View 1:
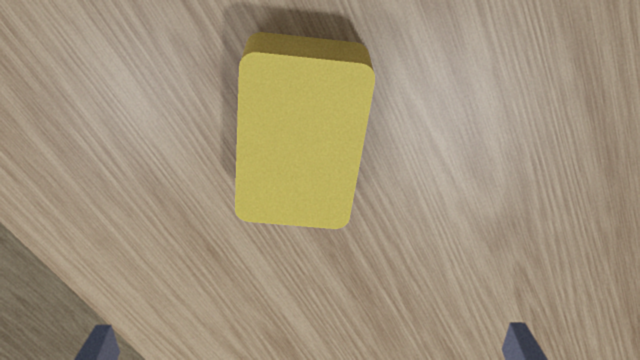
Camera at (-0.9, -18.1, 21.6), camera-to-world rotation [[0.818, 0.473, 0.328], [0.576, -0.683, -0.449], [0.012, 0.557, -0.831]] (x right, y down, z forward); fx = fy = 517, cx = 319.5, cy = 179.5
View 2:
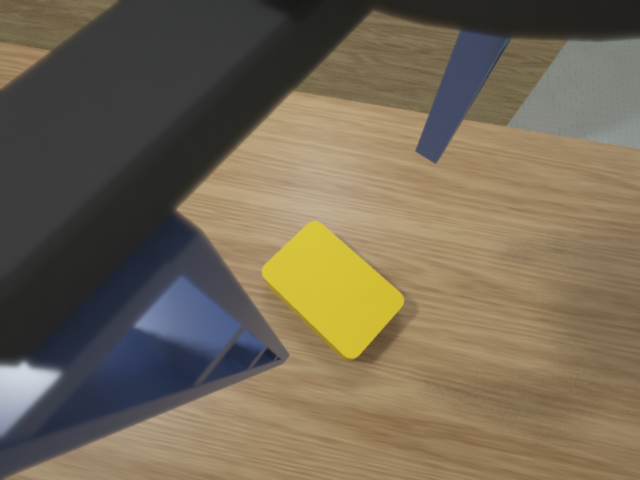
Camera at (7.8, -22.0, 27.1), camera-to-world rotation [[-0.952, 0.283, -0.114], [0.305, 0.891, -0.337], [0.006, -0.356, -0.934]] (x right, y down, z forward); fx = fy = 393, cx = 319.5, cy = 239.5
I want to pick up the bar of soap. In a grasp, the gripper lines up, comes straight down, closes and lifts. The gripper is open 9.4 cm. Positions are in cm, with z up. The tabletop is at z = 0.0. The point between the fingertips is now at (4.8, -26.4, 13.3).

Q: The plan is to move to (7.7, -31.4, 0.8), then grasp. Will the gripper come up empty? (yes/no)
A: yes

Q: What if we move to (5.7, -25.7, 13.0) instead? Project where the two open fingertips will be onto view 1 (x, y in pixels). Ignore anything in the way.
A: (166, 326) and (549, 324)
